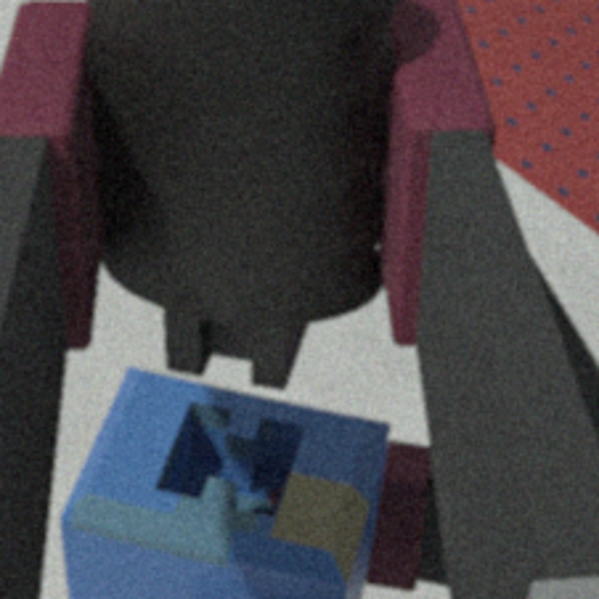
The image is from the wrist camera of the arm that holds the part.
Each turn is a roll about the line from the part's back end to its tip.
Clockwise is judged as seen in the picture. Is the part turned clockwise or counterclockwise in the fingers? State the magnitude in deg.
clockwise, 15 degrees

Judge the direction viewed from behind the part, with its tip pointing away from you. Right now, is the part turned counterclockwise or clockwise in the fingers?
clockwise

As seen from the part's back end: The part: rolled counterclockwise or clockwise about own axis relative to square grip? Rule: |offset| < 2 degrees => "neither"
clockwise
